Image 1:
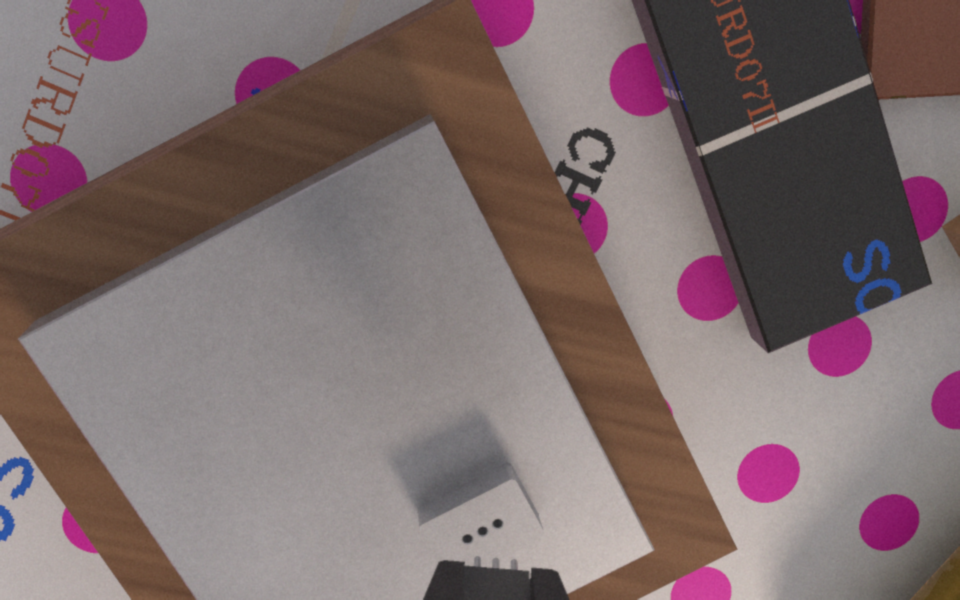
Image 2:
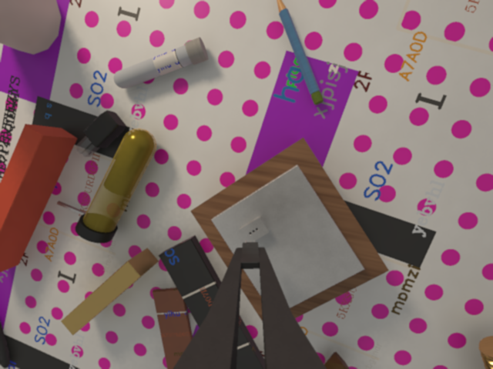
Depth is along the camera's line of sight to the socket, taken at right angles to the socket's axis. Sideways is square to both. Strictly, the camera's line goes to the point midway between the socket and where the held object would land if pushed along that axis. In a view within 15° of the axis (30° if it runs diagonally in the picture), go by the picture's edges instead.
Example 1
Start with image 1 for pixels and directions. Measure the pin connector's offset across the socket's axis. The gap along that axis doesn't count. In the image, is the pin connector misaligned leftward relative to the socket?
No
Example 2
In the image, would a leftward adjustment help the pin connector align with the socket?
Yes
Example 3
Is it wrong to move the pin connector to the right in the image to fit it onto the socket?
Yes
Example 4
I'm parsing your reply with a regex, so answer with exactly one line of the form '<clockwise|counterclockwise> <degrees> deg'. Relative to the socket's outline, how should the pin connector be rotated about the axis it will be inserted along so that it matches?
counterclockwise 31.7 deg
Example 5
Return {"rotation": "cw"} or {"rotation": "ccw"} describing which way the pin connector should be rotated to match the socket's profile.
{"rotation": "ccw"}
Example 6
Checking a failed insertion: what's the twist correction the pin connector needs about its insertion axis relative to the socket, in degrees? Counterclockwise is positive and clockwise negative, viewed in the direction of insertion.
31.7°
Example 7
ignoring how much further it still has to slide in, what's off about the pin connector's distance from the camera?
it's too close
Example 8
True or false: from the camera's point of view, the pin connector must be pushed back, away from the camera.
True
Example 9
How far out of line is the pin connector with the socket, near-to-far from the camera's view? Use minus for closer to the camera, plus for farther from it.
-1.8 mm
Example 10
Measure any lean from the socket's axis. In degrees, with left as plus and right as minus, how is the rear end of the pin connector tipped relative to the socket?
+5.6°
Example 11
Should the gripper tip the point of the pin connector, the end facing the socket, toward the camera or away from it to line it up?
Toward the camera
